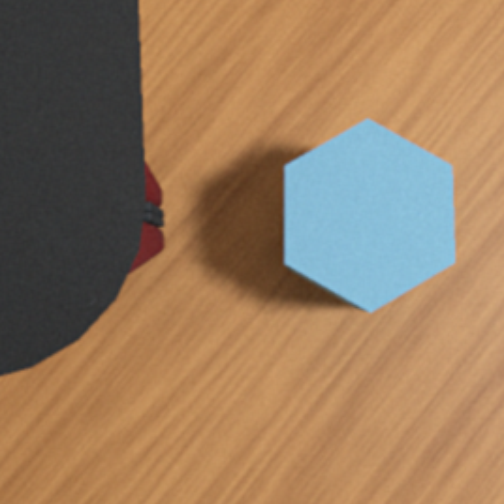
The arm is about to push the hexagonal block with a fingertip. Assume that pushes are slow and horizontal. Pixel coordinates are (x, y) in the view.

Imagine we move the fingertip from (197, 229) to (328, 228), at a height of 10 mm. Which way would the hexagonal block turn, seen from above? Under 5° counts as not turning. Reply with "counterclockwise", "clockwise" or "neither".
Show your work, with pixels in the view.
In the view, it goes mostly right.
The center of mass is at (361, 222). Projected to the push's height, it's at (358, 226).
The push's line passes through the center of mass.
Pushing right, through the center of mass, slides it with almost no turn.
Answer: neither
